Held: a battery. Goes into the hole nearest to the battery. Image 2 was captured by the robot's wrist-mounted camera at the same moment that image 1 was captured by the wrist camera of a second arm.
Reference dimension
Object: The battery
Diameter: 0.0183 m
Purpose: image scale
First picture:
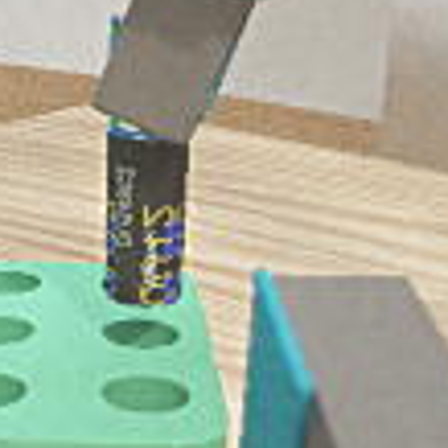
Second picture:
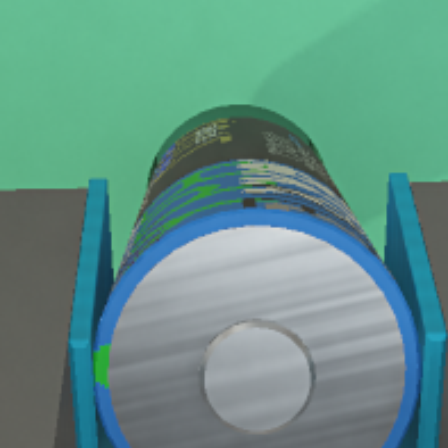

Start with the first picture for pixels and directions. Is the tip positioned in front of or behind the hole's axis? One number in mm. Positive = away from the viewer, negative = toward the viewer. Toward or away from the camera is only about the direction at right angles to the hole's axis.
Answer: 0.0

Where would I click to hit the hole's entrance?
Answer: x=140, y=333

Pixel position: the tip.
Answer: x=142, y=294

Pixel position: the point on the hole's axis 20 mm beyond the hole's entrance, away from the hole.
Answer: x=143, y=253

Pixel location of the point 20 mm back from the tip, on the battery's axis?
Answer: x=146, y=212

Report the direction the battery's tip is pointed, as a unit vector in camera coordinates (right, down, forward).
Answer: [-0.01, 0.89, 0.47]

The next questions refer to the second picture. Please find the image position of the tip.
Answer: x=239, y=213

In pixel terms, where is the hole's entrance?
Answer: x=238, y=198

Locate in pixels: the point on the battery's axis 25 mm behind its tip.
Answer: x=244, y=255

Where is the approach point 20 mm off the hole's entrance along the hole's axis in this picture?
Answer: x=241, y=226

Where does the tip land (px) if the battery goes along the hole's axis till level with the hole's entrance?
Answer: x=238, y=199

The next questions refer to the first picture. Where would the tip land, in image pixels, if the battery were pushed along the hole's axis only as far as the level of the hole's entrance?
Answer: x=141, y=333
